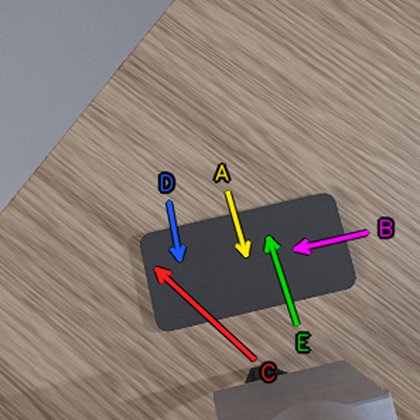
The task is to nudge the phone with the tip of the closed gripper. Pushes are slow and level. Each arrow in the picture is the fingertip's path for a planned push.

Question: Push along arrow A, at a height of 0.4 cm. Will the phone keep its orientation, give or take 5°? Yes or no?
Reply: Yes
